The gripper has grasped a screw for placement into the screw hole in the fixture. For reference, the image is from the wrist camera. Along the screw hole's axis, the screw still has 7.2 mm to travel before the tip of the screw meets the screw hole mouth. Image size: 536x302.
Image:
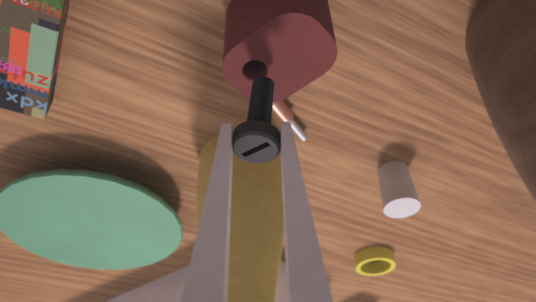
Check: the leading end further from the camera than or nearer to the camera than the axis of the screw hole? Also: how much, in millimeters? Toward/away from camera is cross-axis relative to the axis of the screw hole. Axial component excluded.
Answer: 0 mm
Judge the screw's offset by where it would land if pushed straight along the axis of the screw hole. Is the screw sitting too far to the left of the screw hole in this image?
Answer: No
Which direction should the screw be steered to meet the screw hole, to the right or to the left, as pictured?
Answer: It should be steered to the left.
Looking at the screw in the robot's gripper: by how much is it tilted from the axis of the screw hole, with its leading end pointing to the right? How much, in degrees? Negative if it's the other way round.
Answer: 5.6
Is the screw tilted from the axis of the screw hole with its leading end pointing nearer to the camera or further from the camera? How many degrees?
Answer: nearer, 1.8 degrees
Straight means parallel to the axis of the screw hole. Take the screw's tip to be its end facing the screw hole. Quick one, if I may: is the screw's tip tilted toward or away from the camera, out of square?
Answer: Toward
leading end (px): (263, 84)
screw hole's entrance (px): (255, 70)
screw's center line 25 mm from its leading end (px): (256, 139)
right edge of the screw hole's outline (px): (267, 70)
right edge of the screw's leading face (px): (274, 84)
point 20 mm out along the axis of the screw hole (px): (255, 110)
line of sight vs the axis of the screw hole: 39.4 degrees
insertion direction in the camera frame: [-0.02, -0.76, 0.65]
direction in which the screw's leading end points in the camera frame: [0.08, -0.78, 0.62]
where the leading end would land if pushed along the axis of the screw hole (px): (263, 70)
